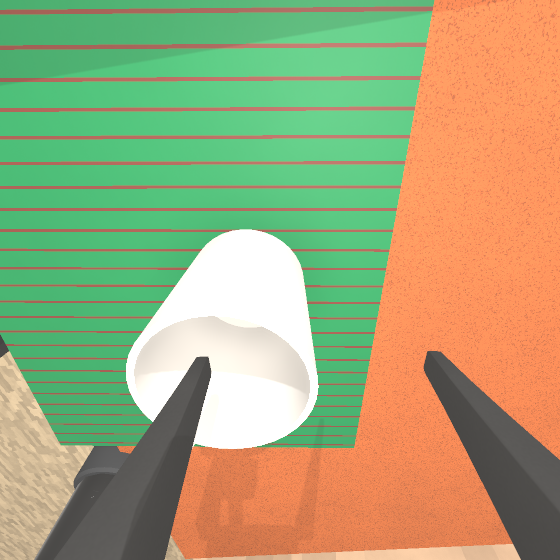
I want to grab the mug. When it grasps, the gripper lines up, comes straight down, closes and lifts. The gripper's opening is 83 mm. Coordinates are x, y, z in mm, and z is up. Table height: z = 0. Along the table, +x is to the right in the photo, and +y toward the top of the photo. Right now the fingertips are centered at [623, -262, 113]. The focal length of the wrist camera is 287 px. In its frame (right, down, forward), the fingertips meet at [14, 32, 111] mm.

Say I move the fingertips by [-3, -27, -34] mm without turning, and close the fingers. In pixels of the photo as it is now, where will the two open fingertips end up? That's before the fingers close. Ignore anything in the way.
[223, 357] and [378, 353]

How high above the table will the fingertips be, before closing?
78 mm

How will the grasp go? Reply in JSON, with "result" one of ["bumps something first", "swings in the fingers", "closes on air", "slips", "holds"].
{"result": "holds"}
